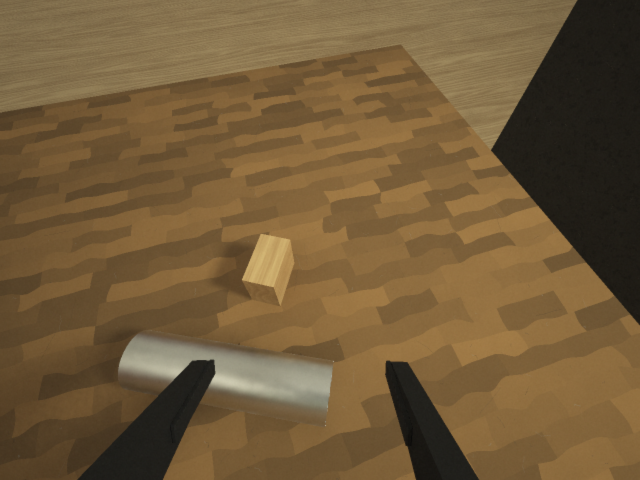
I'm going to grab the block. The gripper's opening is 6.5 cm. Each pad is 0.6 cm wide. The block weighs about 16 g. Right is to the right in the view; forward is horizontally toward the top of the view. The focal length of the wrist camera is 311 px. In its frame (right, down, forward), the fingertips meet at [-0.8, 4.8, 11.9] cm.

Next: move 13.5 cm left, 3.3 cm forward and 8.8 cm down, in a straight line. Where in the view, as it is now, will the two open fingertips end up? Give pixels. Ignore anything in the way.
[66, 339] and [160, 340]

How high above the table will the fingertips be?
-0.1 cm

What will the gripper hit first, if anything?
The solid steel rod

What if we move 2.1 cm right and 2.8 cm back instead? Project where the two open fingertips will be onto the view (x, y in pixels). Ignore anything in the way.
[263, 454] and [459, 457]

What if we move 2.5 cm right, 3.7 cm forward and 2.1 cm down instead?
[291, 296] and [421, 296]

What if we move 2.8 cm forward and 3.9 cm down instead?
[246, 325] and [367, 326]

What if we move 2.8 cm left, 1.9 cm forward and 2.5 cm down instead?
[180, 335] and [314, 336]
